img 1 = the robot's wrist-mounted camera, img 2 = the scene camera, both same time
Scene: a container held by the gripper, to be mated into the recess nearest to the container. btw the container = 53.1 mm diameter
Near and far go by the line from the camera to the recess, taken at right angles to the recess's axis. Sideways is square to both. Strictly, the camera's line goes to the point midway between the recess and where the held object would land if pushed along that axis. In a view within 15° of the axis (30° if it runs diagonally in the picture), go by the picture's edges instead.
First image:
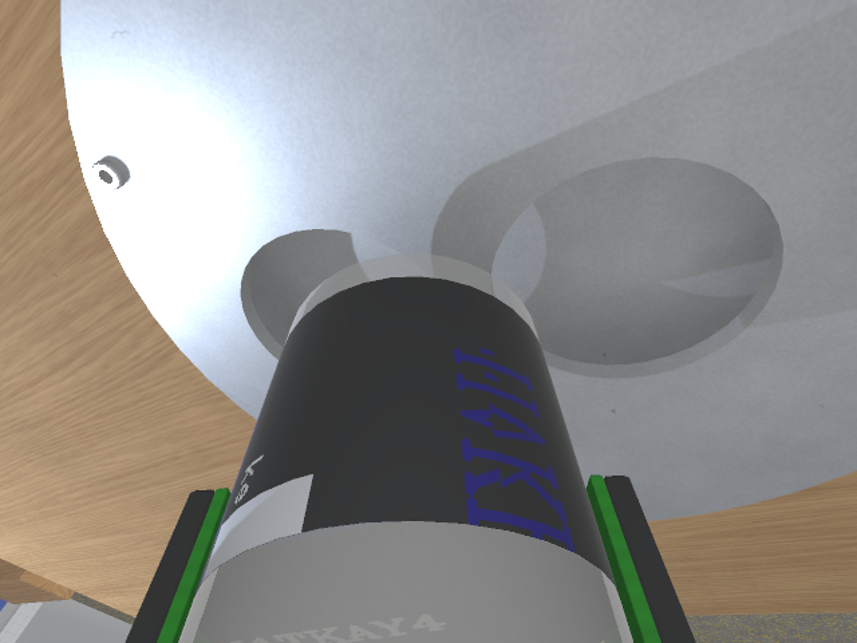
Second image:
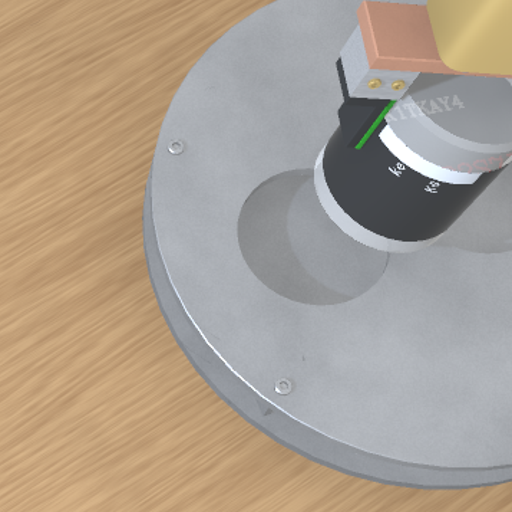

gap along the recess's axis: 0.0161 m
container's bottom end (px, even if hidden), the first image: [414, 355]

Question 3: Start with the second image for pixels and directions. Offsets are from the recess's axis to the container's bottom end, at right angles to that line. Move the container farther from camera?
No

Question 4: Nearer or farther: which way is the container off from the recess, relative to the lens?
Farther
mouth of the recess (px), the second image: [314, 235]

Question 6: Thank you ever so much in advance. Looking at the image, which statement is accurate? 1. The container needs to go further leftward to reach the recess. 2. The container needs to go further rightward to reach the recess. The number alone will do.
1

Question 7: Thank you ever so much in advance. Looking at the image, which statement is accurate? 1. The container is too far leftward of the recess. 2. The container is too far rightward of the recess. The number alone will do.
2
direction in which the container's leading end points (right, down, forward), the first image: [-0.01, -0.61, 0.79]
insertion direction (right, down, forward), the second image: [0.01, 0.37, 0.93]
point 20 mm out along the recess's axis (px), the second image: [327, 209]
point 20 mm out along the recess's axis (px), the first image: [321, 383]

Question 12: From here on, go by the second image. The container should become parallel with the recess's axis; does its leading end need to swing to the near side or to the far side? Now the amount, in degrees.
far side, 9°

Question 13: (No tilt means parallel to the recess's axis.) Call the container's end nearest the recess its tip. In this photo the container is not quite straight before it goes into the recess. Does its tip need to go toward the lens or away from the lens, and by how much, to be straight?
Away from the lens, 9°

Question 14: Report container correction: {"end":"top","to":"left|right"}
{"end":"top","to":"left"}

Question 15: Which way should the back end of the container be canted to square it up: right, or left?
It should be canted left.
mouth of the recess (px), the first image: [346, 325]
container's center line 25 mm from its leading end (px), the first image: [412, 450]
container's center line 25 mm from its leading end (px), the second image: [412, 154]
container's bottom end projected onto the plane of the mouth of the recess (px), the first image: [426, 308]
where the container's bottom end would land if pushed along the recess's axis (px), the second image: [368, 214]
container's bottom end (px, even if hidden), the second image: [380, 193]
